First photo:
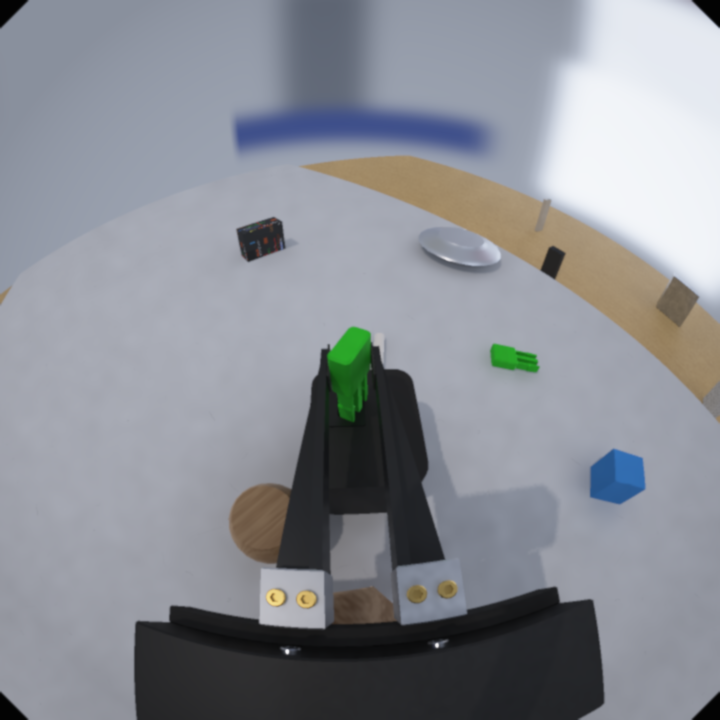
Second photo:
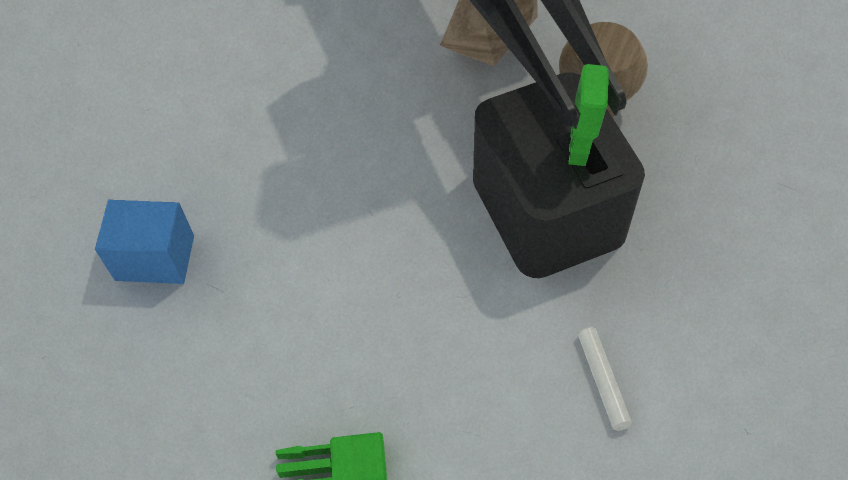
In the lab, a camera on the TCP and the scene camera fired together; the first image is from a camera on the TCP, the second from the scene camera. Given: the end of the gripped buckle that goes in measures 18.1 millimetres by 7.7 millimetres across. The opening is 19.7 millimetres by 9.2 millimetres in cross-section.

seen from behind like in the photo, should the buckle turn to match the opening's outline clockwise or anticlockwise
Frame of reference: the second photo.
anticlockwise
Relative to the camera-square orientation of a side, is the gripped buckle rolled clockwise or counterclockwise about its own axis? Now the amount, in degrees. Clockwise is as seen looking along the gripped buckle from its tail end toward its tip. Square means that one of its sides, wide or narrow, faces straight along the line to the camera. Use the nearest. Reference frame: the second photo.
Counterclockwise, 10°
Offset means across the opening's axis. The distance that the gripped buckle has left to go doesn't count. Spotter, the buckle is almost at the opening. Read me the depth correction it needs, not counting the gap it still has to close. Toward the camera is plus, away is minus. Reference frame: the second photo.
+1.1 mm
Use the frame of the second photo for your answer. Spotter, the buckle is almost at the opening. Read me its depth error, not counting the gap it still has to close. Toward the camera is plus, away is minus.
-1.1 mm
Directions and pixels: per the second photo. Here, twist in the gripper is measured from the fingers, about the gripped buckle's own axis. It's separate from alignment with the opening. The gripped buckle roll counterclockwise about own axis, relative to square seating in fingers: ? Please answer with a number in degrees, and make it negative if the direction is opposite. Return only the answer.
-29
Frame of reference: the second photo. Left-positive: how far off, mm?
5.6 mm
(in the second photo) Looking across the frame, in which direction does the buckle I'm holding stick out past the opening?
To the left.
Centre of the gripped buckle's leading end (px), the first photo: [353, 407]
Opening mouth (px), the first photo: [346, 401]
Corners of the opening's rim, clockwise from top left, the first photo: [337, 387], [354, 386], [355, 417], [337, 417]
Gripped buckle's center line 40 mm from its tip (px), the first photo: [350, 353]
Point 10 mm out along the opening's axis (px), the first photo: [346, 390]
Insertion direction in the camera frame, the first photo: [-0.02, 0.68, 0.74]
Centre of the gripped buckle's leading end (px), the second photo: [577, 150]
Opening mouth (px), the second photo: [589, 155]
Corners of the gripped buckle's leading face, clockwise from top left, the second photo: [569, 134], [587, 136], [585, 166], [568, 164]
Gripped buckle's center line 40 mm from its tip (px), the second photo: [592, 93]
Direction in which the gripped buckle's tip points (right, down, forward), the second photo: [-0.02, 0.50, 0.87]
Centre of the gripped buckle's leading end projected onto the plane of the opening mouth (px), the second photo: [577, 150]
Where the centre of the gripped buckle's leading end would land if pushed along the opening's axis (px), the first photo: [353, 408]
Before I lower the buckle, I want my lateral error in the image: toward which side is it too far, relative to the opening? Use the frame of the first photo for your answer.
The right.
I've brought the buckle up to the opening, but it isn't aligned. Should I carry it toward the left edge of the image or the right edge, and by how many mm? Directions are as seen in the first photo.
The left edge, 4.0 mm
